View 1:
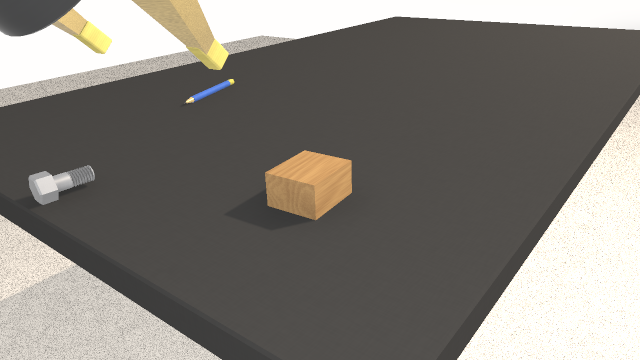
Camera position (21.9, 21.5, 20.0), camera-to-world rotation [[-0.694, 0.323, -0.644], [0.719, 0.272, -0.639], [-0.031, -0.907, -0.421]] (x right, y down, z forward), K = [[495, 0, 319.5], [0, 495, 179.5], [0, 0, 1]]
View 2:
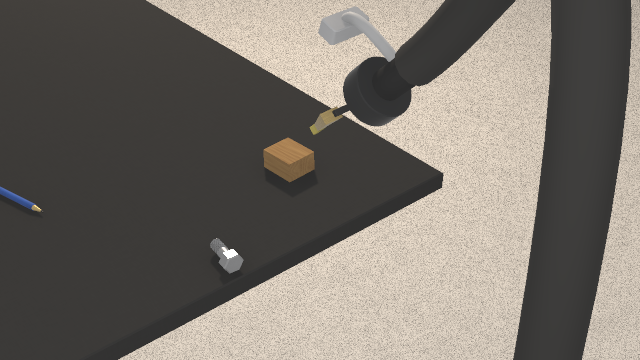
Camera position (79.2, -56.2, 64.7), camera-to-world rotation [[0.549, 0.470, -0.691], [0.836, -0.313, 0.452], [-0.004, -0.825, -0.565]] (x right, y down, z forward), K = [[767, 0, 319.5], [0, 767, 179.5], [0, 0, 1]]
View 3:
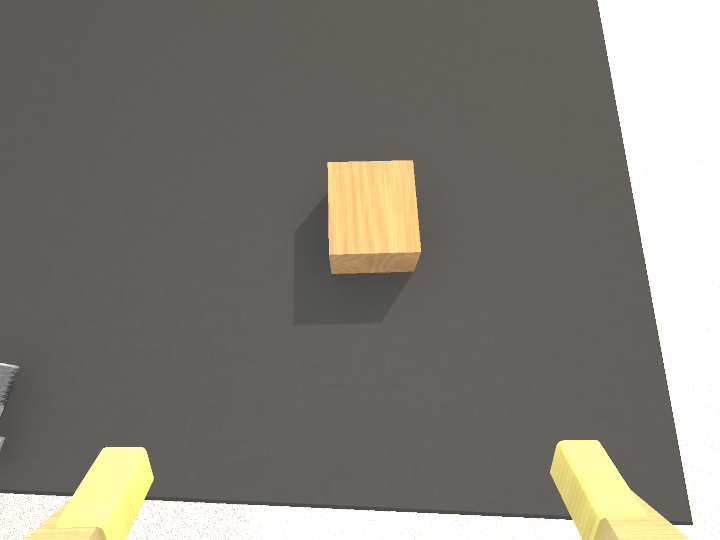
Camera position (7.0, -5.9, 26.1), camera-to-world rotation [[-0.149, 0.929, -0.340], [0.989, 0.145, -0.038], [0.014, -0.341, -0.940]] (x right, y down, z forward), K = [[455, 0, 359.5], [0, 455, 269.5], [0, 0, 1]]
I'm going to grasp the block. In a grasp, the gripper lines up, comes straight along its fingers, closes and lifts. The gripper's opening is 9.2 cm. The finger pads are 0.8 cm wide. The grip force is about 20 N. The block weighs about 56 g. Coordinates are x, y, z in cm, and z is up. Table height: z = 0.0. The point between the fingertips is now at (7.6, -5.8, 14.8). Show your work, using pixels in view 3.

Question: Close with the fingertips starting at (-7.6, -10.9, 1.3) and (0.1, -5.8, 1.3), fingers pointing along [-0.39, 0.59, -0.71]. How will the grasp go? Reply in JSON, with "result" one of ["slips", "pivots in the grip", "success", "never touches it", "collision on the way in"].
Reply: Open fingertips: (310, 176) and (373, 306)
Their height above the table: 1.3 cm
Way in: clear.
The fingers overlap it by 2.1 cm from their tips.
They meet a corner or a slope.
That's too steep for friction to hold.
Answer: {"result": "slips"}
